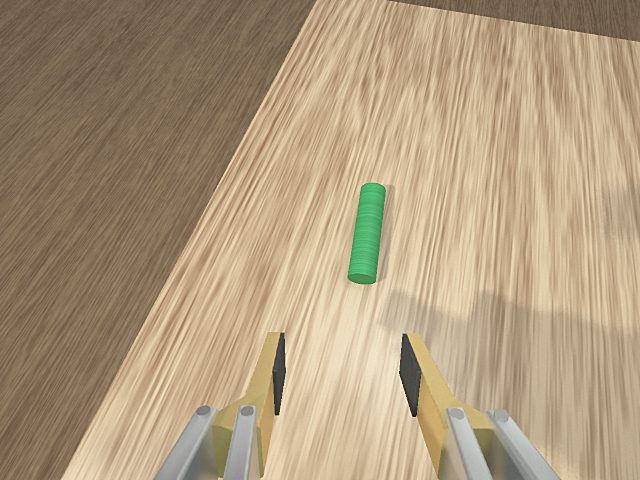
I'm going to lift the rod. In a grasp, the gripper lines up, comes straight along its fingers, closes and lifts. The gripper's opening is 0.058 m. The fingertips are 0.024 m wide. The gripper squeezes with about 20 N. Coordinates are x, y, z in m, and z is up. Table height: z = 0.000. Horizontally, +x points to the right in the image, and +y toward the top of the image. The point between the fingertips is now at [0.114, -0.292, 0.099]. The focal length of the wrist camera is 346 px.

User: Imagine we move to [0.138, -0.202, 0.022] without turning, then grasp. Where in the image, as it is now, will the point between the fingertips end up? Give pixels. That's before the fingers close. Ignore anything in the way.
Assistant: [363, 254]

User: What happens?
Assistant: It's held firmly, and lifts cleanly.
